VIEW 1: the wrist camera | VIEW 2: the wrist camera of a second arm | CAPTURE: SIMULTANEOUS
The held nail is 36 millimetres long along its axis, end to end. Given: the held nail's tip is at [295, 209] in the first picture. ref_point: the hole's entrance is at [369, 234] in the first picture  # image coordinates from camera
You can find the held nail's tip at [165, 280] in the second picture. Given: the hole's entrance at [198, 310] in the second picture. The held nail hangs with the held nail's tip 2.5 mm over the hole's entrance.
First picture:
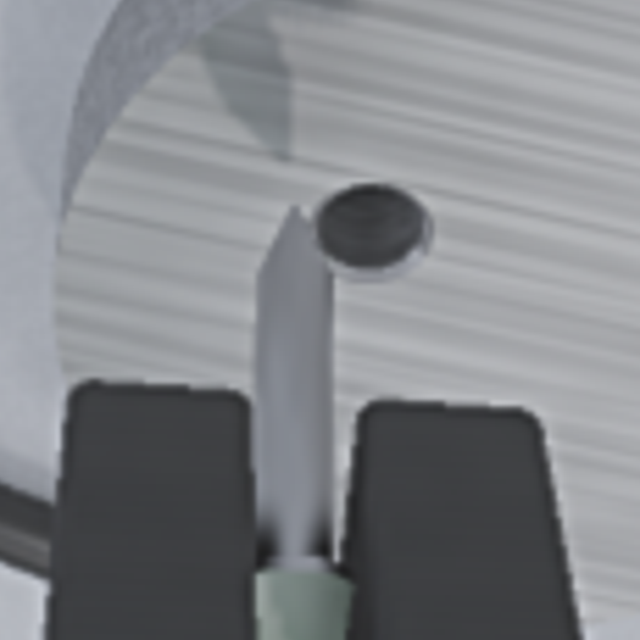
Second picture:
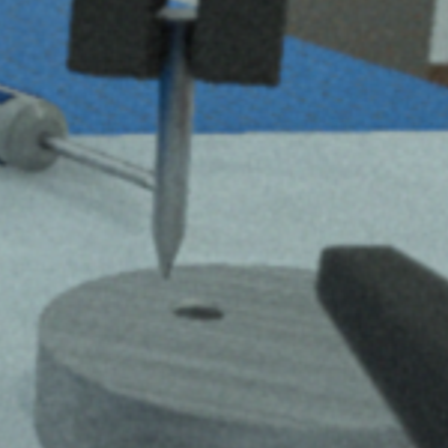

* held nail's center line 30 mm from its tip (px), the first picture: [292, 553]
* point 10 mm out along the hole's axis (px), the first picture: [372, 337]
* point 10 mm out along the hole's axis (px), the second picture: [203, 238]
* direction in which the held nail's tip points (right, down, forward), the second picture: [0.01, 0.95, 0.31]
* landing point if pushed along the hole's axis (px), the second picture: [164, 298]
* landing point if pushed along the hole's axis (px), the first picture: [295, 183]
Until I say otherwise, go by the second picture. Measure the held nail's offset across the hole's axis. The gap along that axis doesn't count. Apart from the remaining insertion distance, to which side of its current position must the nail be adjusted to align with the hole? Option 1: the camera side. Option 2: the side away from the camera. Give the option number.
1
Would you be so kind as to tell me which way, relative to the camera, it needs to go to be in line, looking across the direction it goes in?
Toward the camera
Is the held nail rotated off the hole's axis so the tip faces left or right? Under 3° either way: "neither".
neither
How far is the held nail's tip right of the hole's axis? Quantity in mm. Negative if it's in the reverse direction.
-4.6
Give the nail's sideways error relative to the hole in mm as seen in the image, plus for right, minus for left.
-4.6 mm
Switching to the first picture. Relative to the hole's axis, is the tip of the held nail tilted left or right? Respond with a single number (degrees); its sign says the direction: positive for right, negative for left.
0
